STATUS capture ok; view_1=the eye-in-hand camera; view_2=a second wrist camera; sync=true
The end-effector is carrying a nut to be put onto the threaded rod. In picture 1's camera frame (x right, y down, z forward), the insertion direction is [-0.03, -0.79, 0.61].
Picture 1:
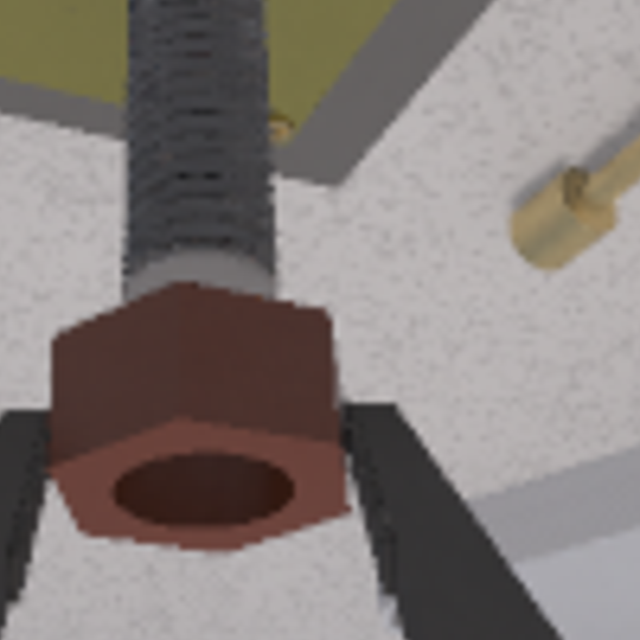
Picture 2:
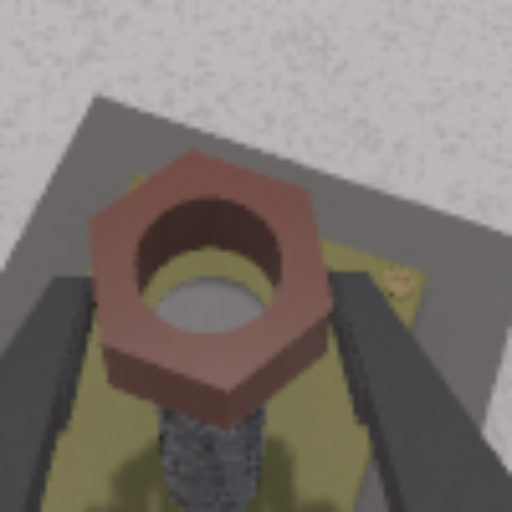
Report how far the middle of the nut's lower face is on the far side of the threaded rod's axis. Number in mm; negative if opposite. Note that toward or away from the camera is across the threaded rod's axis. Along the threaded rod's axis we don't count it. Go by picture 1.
0
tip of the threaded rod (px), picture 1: [200, 298]
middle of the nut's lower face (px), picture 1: [201, 358]
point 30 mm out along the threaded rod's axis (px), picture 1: [204, 532]
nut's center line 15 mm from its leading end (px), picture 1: [203, 475]
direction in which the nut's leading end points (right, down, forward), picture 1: [-0.03, -0.79, 0.61]
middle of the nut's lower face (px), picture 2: [209, 311]
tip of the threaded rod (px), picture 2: [210, 331]
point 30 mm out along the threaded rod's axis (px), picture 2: [208, 247]
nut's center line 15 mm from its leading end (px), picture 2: [208, 269]
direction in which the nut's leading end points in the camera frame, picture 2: [-0.01, 0.57, 0.82]
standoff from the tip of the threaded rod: 8 mm
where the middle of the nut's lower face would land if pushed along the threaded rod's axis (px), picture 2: [210, 333]
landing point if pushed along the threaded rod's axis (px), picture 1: [200, 297]
